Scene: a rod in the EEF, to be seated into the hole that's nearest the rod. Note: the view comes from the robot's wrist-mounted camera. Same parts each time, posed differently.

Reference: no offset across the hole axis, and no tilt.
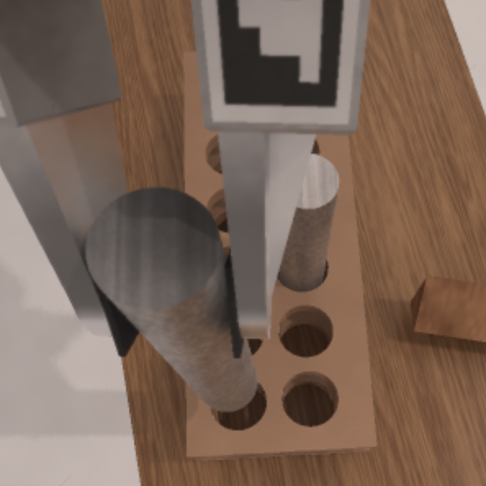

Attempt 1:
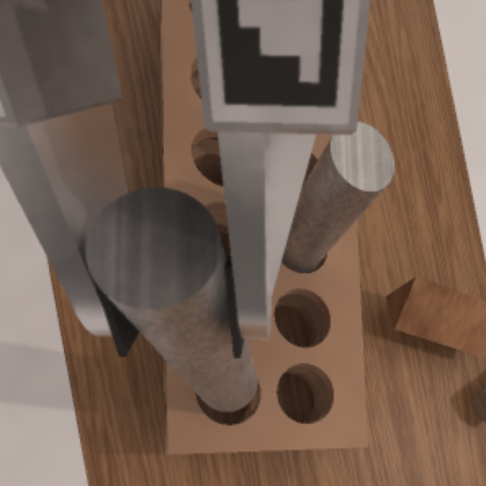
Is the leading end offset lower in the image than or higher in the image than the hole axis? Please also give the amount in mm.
Higher, 1.9 mm
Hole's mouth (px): (229, 392)
